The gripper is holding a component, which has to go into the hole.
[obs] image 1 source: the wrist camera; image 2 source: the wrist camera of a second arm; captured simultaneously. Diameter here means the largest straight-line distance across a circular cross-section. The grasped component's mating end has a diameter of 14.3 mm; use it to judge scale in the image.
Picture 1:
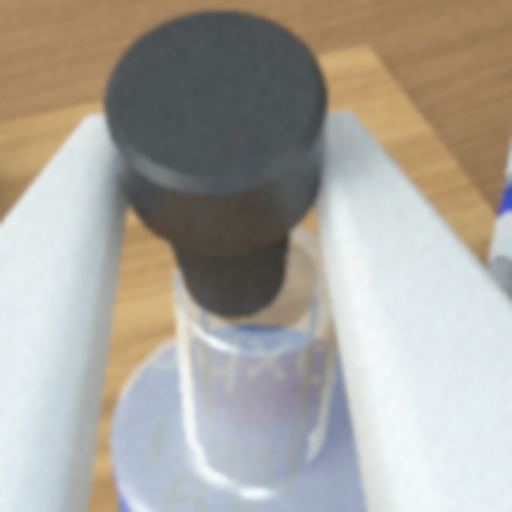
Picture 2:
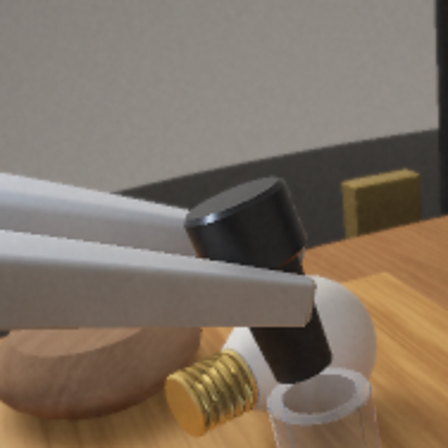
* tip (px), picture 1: [234, 271]
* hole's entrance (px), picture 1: [259, 281]
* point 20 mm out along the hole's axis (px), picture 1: [262, 173]
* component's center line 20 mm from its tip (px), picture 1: [224, 186]
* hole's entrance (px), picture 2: [318, 393]
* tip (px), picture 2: [303, 366]
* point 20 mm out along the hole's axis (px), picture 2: [301, 302]
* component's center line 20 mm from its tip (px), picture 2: [265, 278]
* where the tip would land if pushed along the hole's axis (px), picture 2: [308, 387]
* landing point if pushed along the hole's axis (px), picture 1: [234, 294]

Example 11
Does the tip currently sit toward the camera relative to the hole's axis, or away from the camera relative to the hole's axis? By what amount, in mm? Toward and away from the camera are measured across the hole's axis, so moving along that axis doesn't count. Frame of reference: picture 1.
toward, 2.0 mm

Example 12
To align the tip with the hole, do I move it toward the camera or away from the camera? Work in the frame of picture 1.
away

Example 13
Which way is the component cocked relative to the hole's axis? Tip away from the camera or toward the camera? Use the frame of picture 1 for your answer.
away

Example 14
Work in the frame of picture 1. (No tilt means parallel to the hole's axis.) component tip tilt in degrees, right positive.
2.3

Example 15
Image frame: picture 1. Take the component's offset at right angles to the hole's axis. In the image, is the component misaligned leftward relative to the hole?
Yes

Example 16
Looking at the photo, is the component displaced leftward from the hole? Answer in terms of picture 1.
Yes
